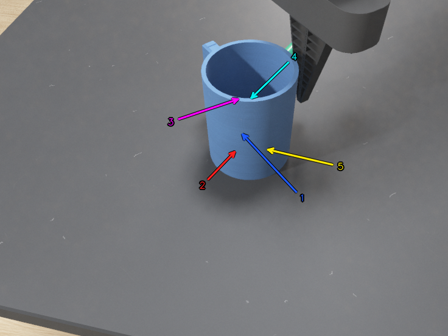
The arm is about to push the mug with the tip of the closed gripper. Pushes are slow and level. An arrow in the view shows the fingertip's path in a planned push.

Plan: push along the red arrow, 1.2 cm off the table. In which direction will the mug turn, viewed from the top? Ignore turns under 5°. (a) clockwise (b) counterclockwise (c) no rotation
c
